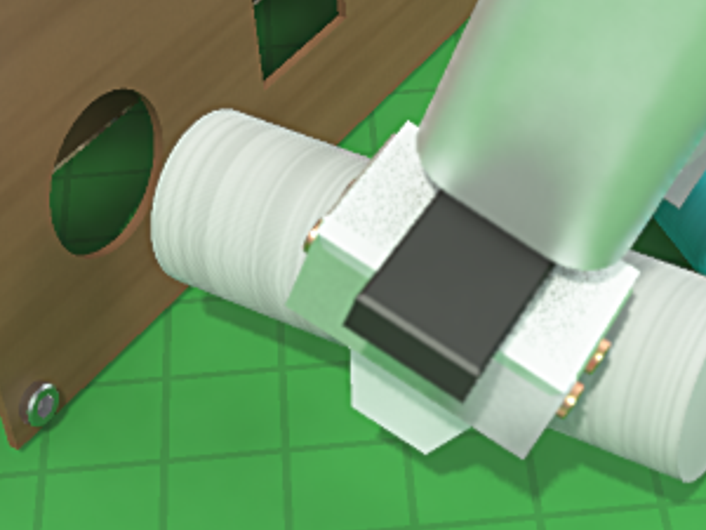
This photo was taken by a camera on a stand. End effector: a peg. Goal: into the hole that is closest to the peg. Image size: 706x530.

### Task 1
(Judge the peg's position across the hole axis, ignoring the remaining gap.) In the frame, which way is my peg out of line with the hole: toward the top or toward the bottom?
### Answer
top

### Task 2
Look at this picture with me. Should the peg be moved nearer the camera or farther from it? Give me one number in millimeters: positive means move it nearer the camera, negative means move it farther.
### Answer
-1.9 mm
